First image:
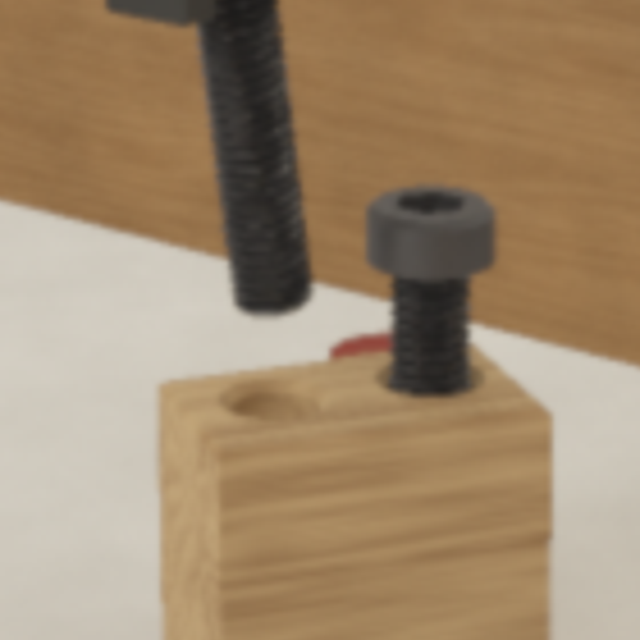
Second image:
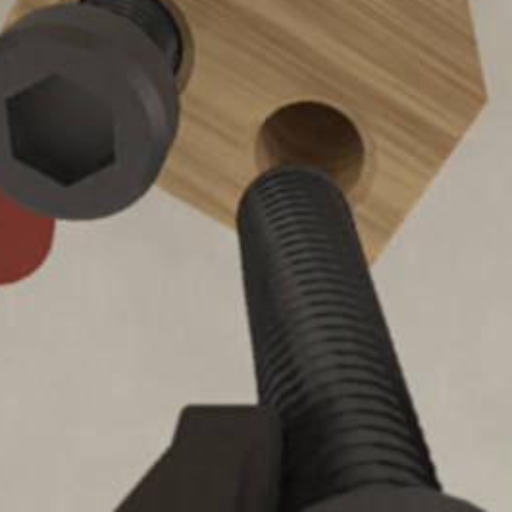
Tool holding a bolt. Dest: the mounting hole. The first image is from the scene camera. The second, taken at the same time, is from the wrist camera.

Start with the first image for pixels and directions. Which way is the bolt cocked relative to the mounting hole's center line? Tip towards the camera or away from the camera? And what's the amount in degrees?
8° away

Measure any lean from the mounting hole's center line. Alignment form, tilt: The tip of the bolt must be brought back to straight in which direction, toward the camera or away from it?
The tip must be brought back 8° toward the camera.

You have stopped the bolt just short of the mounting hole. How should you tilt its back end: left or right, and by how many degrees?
Right, 6°

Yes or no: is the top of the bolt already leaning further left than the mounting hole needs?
yes

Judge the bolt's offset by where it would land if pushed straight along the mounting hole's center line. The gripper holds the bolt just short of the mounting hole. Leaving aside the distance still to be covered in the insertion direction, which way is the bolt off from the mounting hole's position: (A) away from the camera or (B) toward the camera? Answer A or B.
A
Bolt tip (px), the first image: (273, 299)
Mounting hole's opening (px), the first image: (274, 398)
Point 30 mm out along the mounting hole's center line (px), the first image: (272, 247)
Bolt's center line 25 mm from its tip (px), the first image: (258, 179)
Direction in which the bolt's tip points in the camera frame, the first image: [0.11, 0.93, 0.36]
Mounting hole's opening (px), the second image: (308, 159)
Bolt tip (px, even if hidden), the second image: (292, 215)
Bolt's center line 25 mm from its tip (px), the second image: (311, 298)
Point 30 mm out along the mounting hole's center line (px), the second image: (292, 244)
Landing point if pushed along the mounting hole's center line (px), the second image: (302, 163)
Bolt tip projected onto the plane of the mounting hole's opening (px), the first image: (274, 396)
